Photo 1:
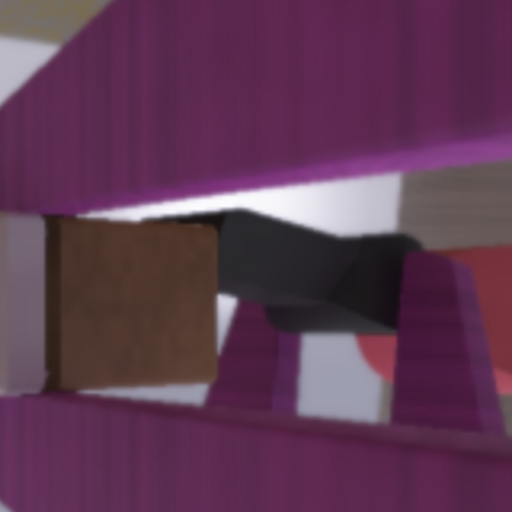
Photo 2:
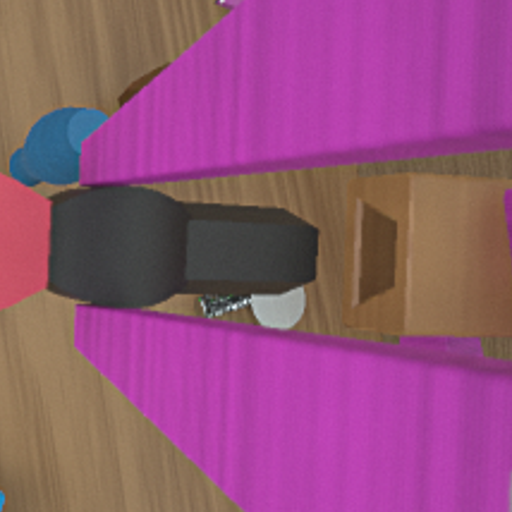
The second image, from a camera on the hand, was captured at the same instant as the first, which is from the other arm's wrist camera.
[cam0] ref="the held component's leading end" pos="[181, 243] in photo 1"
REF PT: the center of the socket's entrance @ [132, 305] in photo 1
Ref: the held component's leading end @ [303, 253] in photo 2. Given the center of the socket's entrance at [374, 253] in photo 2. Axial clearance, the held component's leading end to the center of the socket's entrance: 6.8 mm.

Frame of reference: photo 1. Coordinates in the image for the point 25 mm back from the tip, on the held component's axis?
[326, 281]
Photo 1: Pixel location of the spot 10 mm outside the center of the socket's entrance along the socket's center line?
[200, 305]
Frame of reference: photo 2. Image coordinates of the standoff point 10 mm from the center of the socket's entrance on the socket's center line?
[306, 251]
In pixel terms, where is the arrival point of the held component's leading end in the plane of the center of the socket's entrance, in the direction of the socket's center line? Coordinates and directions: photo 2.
[346, 254]
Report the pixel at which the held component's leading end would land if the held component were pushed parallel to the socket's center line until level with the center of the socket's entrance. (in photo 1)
[134, 240]
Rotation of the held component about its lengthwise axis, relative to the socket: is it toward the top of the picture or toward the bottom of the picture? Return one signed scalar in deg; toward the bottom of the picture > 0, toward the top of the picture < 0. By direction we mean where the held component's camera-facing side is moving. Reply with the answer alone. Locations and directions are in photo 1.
-1.5
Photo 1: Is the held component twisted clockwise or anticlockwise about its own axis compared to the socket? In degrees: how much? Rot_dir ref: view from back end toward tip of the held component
1.5° clockwise
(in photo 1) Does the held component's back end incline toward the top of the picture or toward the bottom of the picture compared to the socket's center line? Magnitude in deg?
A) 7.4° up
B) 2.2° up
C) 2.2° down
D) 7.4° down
D
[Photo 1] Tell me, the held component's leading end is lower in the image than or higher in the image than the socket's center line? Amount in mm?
6.1 mm higher
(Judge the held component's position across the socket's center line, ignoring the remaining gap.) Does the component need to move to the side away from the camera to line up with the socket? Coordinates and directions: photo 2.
No
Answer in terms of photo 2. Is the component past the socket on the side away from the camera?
Yes
